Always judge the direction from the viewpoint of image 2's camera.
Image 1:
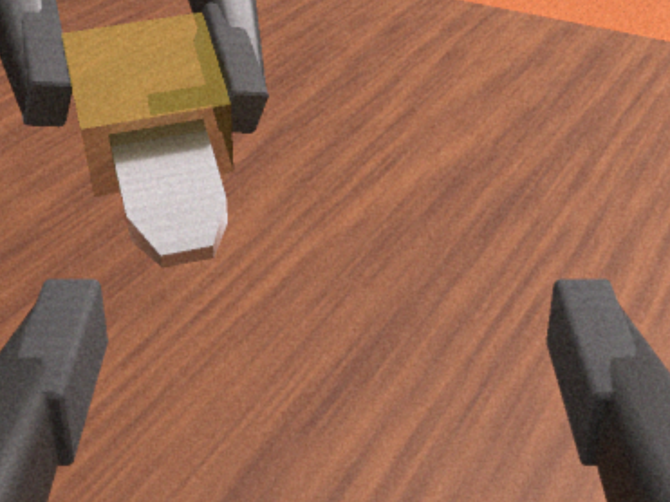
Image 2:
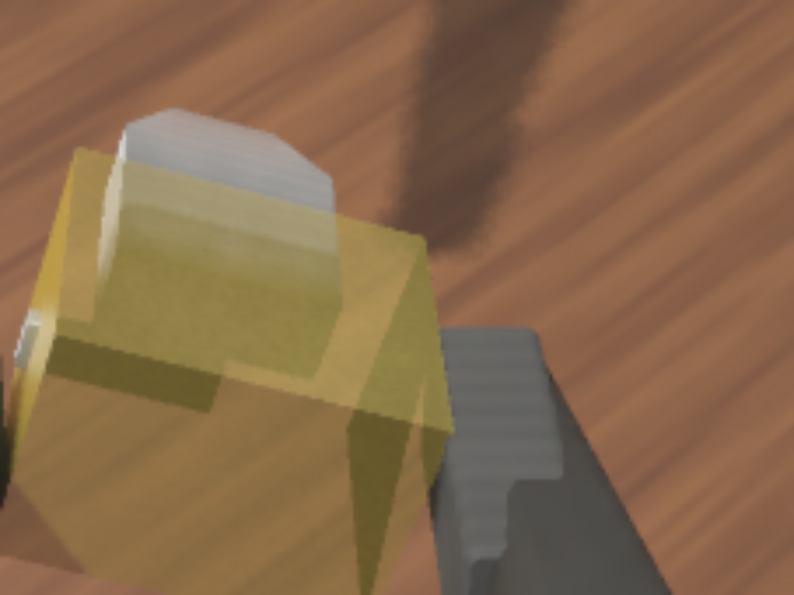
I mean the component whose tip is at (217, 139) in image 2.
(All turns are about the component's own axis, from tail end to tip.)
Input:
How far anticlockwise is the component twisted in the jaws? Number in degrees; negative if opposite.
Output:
-16.5
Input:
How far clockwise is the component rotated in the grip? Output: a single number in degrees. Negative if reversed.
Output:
16.5
